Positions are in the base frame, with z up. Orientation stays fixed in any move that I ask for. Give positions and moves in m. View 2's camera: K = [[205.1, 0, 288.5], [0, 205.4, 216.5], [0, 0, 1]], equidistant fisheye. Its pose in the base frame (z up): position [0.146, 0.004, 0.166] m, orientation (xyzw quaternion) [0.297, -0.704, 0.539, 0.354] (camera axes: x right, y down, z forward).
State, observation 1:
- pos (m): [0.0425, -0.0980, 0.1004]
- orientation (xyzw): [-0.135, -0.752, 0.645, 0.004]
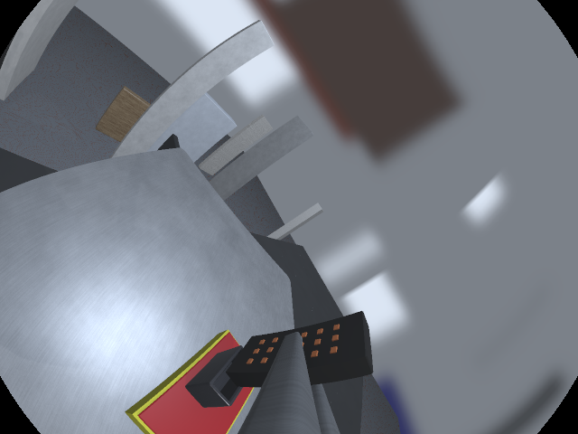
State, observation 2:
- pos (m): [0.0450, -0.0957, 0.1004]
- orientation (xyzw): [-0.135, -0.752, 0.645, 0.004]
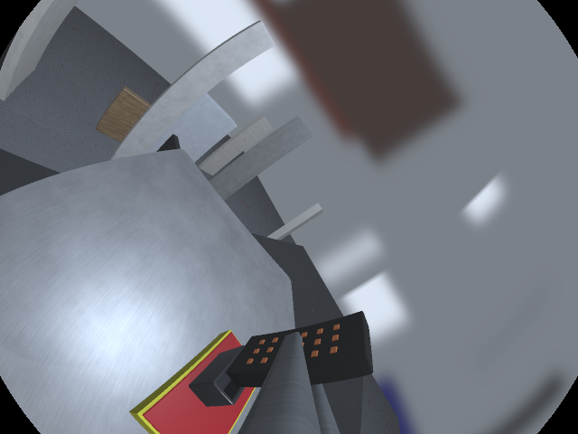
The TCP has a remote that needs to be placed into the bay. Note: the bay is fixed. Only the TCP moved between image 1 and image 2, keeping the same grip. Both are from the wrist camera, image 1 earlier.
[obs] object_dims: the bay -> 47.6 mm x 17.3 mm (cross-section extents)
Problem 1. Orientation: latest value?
[-0.135, -0.752, 0.645, 0.004]
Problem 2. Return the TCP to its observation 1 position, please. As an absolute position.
[0.0425, -0.0980, 0.1004]
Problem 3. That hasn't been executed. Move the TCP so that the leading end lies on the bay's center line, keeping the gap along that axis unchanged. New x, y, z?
[0.0426, -0.0853, 0.1004]
